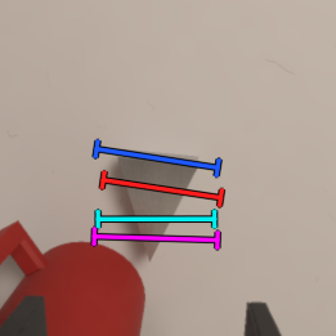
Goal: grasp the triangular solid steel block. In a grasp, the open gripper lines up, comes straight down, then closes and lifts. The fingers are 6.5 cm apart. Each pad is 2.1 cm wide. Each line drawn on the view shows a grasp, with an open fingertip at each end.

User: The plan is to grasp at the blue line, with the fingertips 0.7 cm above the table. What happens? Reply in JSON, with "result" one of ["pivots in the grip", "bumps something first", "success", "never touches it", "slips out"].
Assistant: {"result": "success"}
